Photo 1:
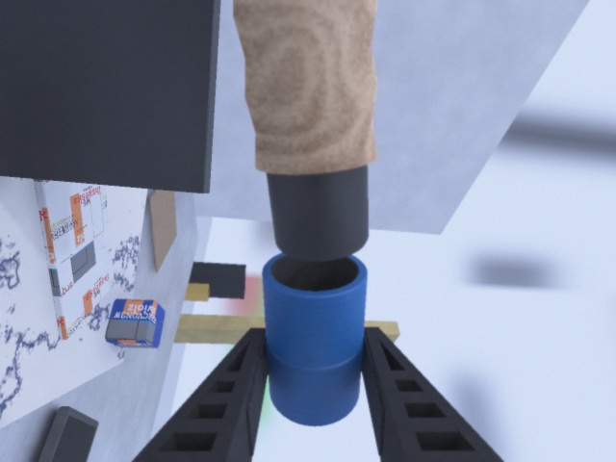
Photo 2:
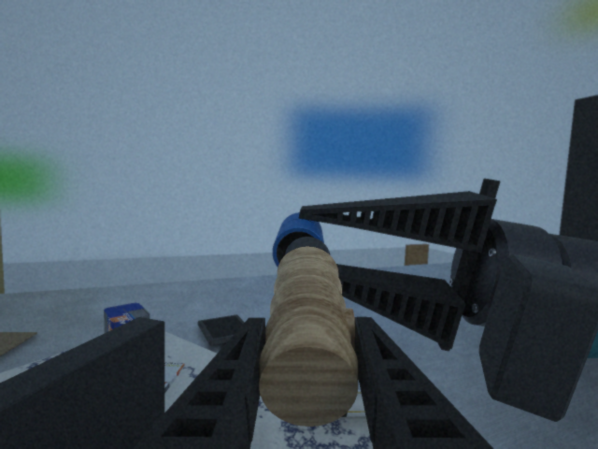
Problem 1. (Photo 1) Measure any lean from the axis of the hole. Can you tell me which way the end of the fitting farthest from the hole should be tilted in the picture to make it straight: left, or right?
Right
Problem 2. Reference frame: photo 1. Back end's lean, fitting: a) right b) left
b
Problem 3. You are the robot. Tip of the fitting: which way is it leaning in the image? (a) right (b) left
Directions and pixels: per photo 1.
a
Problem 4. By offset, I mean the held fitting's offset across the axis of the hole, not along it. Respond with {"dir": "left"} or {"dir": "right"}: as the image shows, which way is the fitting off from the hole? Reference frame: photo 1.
{"dir": "right"}
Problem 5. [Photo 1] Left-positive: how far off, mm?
-2 mm
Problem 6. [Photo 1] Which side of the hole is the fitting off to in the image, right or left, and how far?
Right, 2 mm
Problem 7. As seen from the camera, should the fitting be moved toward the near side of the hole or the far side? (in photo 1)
far
